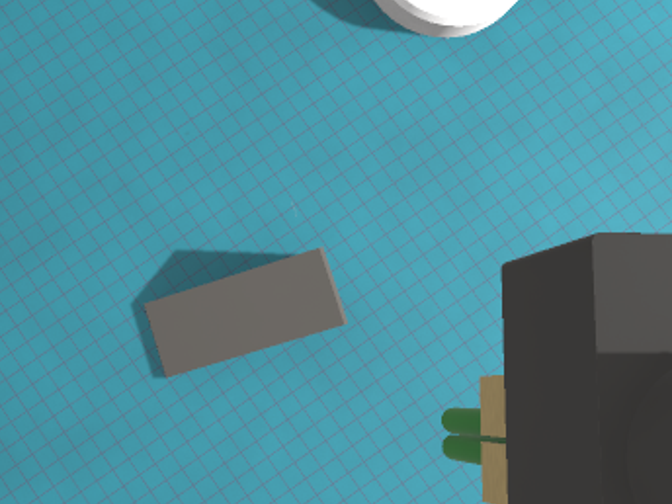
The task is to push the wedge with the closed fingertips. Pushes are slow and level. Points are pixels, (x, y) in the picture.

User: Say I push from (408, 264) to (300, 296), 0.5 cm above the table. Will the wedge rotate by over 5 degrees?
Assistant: No

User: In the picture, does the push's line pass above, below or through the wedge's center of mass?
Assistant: Through it

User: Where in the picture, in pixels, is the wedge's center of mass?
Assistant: (264, 307)
